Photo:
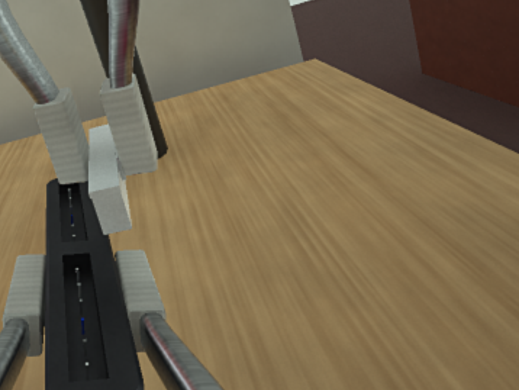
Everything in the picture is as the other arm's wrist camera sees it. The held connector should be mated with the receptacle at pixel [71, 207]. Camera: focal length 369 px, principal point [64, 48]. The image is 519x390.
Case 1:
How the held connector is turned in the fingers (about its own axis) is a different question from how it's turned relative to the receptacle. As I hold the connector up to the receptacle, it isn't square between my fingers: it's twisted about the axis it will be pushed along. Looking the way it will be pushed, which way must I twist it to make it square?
Clockwise
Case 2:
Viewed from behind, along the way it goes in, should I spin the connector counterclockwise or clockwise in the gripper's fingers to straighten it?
clockwise
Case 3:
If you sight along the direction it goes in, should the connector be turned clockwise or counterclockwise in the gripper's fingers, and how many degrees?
Clockwise, 9 degrees
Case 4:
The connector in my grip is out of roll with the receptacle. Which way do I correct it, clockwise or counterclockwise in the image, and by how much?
Counterclockwise, by 7°.
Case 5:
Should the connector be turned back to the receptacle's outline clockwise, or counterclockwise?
counterclockwise
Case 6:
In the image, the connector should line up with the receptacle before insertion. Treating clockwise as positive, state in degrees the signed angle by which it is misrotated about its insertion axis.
+7°
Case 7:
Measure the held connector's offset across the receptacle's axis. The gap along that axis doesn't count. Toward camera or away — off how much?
19.6 mm toward the camera.
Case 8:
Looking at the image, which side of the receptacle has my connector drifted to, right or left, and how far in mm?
Right, 16.1 mm
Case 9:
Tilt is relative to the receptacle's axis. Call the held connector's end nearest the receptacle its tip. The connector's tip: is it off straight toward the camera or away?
Away, by 2°.
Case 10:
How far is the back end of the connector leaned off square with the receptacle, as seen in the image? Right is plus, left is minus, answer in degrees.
-15°
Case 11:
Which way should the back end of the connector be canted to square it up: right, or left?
It should be canted right.
